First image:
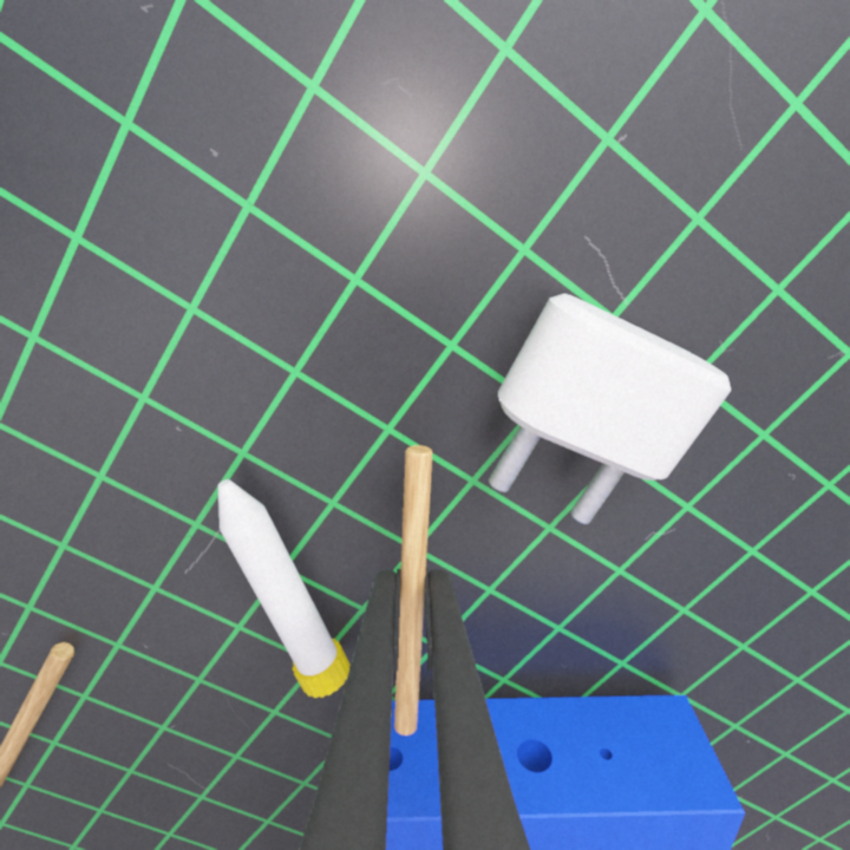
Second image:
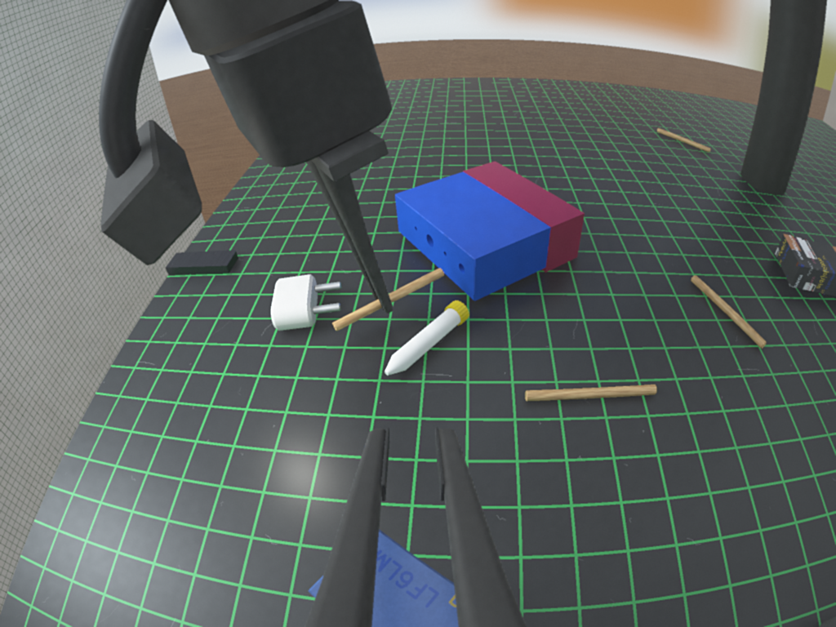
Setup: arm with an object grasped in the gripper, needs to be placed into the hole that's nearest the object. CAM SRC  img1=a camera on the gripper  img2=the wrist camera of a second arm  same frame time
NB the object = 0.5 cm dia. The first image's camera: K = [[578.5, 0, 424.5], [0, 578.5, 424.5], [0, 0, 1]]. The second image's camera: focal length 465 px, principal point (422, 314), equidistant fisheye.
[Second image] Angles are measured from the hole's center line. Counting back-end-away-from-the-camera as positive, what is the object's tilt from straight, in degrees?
7 degrees
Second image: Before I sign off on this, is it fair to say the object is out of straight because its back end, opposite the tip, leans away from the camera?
Yes
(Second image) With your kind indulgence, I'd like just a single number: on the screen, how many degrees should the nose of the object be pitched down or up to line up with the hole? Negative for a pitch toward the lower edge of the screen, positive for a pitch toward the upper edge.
-4°
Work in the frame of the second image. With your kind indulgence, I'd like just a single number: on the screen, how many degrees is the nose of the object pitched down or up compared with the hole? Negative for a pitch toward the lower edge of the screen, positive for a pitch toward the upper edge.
+4°
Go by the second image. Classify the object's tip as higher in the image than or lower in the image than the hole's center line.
Higher
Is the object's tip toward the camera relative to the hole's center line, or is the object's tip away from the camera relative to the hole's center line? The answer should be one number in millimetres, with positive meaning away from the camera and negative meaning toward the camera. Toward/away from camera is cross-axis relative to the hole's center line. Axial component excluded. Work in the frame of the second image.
2.6
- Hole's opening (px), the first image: (390, 758)
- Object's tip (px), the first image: (405, 727)
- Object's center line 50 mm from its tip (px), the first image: (415, 526)
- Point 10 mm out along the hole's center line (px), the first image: (389, 729)
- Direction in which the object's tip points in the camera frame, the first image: [-0.05, 0.95, 0.31]
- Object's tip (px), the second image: (442, 271)
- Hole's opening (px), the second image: (461, 268)
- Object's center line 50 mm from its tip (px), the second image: (361, 313)
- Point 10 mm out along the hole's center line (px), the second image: (446, 274)
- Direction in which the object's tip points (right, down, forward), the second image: [0.86, -0.46, 0.21]
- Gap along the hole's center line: 10.6 mm
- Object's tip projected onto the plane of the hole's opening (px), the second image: (458, 264)
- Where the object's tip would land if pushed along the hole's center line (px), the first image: (406, 758)
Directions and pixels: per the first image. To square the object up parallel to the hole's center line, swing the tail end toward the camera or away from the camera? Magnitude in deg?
Toward, 7°
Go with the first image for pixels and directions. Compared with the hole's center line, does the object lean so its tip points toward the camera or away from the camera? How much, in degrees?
Toward, 7°
